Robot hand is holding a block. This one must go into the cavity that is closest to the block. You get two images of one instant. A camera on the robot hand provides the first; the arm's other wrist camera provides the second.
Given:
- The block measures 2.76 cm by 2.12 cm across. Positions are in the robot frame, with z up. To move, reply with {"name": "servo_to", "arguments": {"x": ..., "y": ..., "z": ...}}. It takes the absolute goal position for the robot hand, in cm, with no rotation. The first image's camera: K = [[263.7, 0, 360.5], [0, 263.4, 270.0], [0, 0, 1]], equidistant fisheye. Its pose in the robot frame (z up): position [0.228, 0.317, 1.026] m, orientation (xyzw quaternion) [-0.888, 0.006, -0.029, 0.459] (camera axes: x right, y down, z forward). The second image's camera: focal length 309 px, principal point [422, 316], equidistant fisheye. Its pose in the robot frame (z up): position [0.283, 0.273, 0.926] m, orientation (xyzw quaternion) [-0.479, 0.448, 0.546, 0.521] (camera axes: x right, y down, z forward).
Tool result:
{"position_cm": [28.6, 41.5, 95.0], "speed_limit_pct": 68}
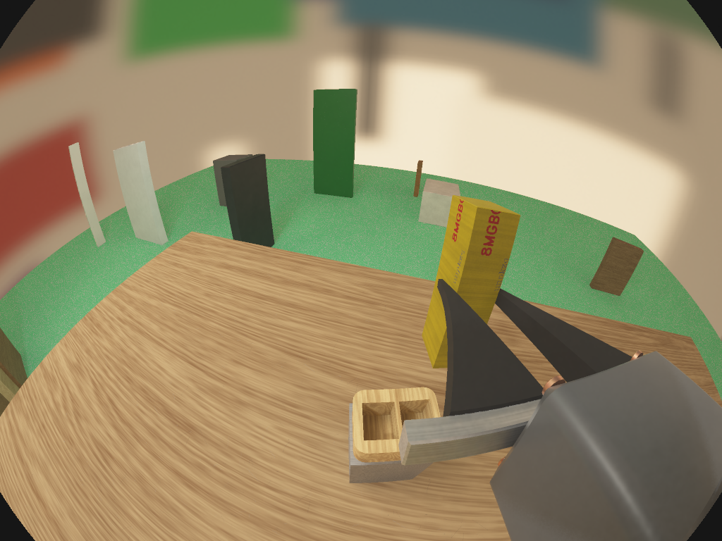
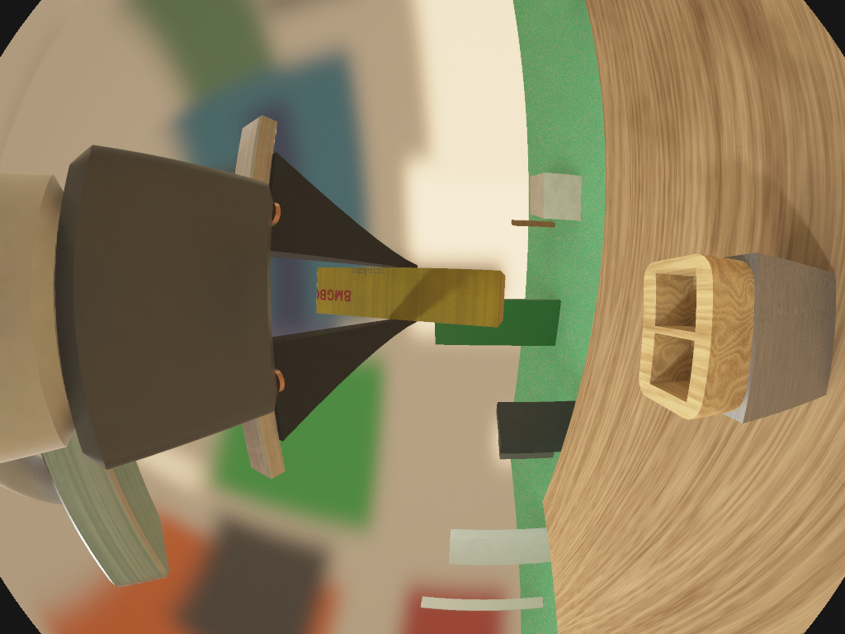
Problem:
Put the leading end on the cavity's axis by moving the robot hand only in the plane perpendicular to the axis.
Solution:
{"name": "servo_to", "arguments": {"x": 28.7, "y": 41.0, "z": 95.0}}
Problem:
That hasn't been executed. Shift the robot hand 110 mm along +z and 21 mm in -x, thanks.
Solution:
{"name": "servo_to", "arguments": {"x": 26.5, "y": 41.5, "z": 106.0}}
